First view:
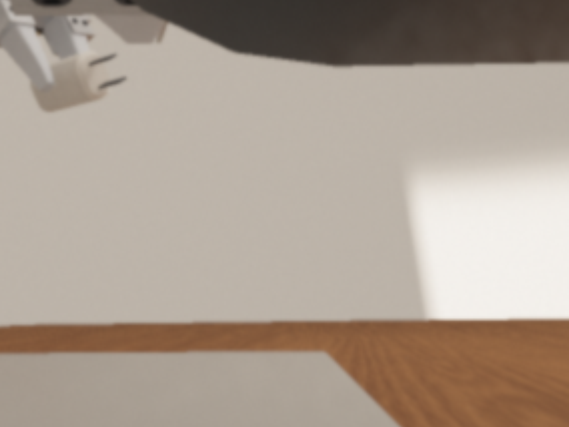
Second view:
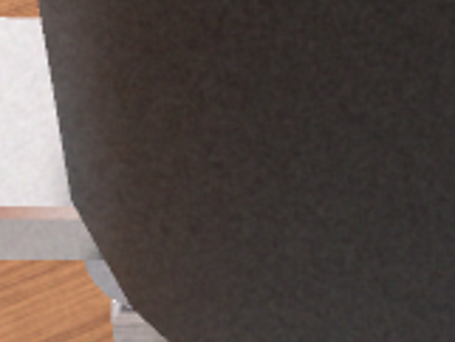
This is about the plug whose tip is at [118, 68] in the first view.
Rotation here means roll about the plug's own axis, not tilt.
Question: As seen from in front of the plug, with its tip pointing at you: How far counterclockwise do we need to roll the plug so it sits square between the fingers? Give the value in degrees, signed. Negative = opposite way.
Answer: -25.8

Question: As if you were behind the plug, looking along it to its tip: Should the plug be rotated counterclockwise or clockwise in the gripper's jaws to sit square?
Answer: counterclockwise

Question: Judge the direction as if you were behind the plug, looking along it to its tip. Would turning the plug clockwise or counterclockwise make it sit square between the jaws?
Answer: counterclockwise

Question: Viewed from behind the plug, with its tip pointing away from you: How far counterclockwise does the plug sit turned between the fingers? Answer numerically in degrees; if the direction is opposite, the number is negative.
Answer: -25.8
